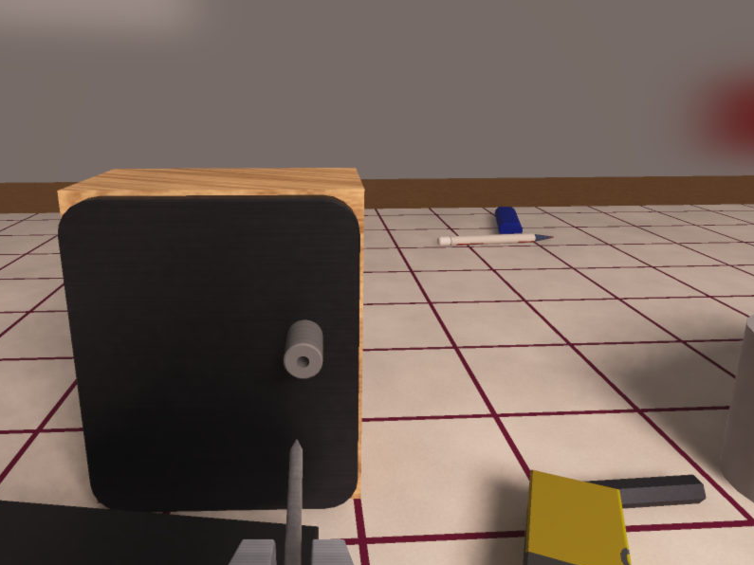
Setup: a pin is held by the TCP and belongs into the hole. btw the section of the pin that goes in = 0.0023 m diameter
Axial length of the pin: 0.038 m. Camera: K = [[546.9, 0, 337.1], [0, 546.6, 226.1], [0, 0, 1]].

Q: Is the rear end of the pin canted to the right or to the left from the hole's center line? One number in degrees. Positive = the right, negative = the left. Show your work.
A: Tip at [296, 440]
20 mm back along its center line: [294, 519]
If it were straight, that would be at [290, 524]
The difference has a component of 3.3 px to the right
At about 6.75 px/mm, that's 3.3 / 6.75 = 0.5 mm
Its rear end leans asin(0.5 / 20) = 1° that way, so its tip points to the left
Final answer: 1
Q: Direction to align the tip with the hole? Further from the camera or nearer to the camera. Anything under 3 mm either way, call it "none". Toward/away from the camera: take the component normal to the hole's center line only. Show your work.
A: Tip at [296, 440], hole at [303, 362]
Gap along the axis ≈ 32.5 mm
Pushed straight in, it lands at [303, 356]
Its miss has a component of 5.6 px nearer to the camera
Scale that way ≈ 3.76 px/mm
Offset = 5.6 / 3.76 = 1.5 mm
Final answer: none
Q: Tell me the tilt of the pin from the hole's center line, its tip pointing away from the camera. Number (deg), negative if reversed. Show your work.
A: If it were straight, the pin would be seen about 36° from end-on
It's seen about 33° from end-on
Its rear end leans 36 - 33 = 3° nearer to the camera, so its tip points further from the camera
Final answer: 3
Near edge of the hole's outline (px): [303, 356]
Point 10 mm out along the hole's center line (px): [301, 383]
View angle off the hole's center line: 28 degrees
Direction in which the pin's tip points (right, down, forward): [-0.05, -0.20, 0.98]
